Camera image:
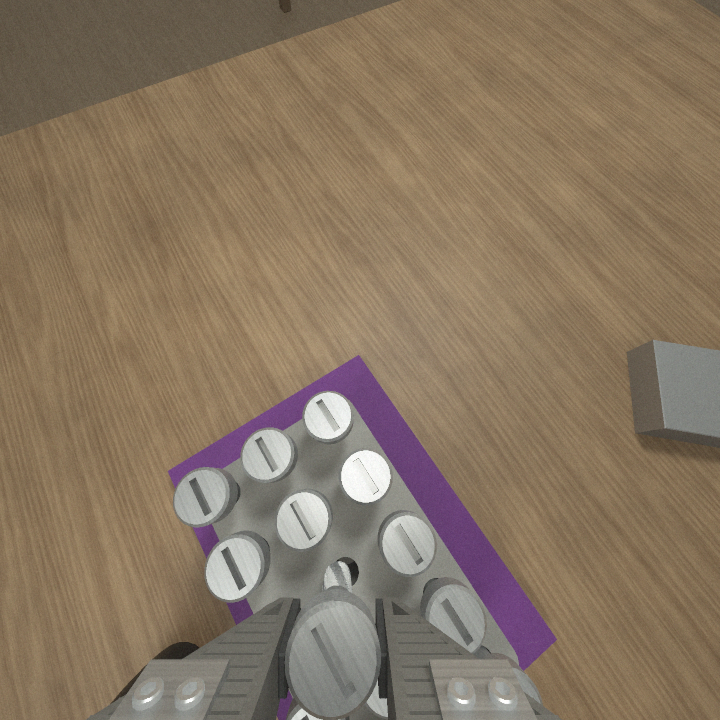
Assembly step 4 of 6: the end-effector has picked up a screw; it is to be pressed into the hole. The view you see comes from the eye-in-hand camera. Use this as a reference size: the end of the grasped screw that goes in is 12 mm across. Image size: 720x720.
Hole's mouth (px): [345, 572]
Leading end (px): [337, 575]
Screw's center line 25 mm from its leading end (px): [336, 592]
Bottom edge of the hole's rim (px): [345, 588]
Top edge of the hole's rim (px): [345, 556]
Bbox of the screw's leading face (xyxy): [325, 561, 350, 590]
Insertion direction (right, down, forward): [-0.02, 0.34, 0.94]
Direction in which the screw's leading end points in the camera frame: [-0.05, 0.35, 0.94]
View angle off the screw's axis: 12°
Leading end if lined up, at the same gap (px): [345, 574]
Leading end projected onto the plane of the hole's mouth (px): [338, 574]
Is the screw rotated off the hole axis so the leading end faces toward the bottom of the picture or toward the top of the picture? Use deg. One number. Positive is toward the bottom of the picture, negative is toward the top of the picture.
+1
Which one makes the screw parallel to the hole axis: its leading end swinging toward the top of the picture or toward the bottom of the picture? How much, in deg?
Up, 1°
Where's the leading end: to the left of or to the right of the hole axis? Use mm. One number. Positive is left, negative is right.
+3
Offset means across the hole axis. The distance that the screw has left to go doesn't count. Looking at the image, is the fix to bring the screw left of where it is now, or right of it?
The fix is to bring it right.
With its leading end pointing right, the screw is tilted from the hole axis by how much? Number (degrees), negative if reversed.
-2
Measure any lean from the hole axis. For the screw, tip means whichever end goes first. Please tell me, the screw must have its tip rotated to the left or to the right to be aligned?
To the right.
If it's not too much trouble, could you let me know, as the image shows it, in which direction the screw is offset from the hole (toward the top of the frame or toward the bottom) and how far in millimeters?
Toward the bottom of the frame, 1 mm
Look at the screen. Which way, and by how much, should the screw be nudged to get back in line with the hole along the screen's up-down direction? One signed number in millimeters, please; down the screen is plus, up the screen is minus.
-1 mm
